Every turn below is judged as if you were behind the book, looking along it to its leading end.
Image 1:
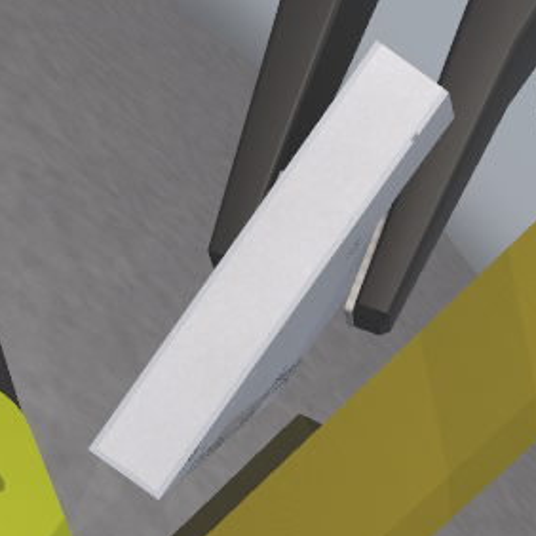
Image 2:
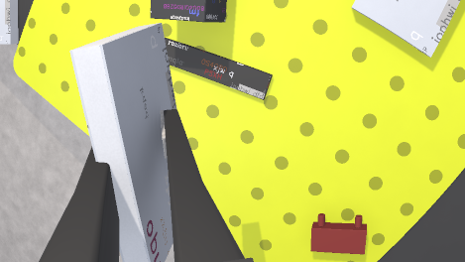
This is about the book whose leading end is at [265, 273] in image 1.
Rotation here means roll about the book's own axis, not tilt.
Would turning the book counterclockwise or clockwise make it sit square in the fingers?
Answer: clockwise
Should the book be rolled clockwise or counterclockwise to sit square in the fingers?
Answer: clockwise
